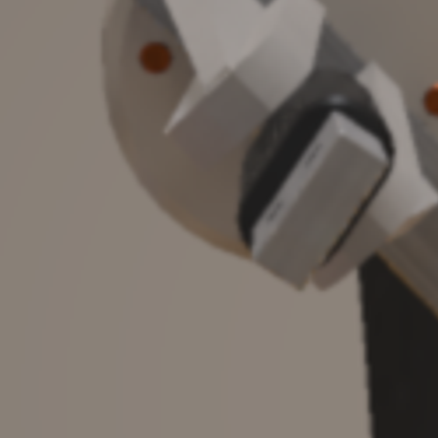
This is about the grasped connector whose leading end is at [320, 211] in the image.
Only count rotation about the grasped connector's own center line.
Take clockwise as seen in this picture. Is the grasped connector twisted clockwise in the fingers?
No
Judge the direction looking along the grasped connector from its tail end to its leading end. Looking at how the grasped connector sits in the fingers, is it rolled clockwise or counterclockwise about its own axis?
Clockwise
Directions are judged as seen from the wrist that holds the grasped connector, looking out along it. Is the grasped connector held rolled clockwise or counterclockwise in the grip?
Clockwise
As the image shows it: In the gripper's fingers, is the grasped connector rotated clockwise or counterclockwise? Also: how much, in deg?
Counterclockwise, 12°
